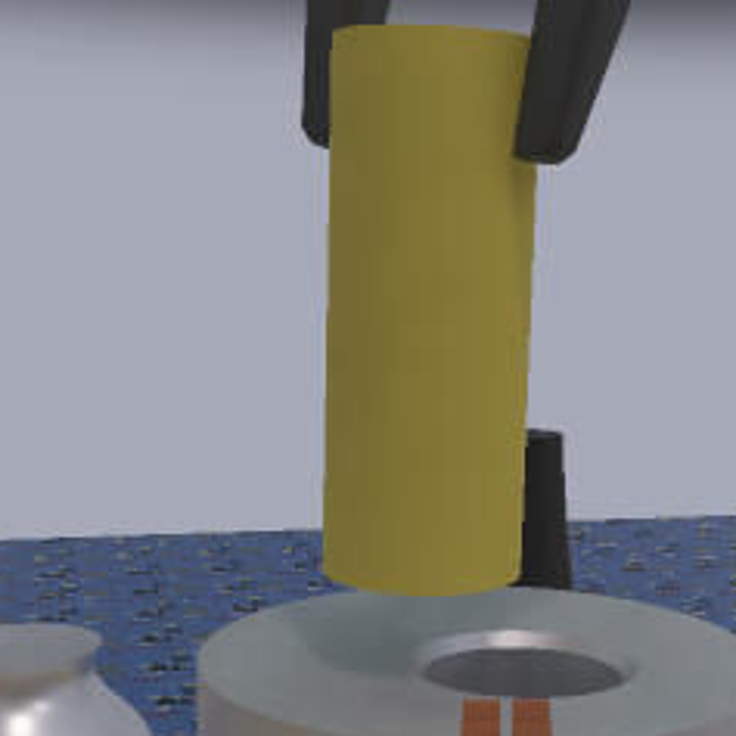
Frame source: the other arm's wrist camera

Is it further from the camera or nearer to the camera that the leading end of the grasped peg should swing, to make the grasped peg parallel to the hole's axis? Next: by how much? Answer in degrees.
2° nearer
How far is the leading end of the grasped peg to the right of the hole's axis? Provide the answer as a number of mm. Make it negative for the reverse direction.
-12.7
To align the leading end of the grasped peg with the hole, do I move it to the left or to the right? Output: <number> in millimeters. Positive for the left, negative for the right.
-12.7
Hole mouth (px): (522, 661)
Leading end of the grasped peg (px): (421, 569)
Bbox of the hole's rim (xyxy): [421, 634, 623, 693]
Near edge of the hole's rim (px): (525, 693)
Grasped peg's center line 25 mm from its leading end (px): (427, 365)
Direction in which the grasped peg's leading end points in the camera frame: [-0.04, 0.99, 0.16]
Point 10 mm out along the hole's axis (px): (525, 582)
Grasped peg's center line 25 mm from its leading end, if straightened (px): (425, 365)
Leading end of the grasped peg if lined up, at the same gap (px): (525, 571)
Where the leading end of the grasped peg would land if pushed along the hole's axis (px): (419, 660)
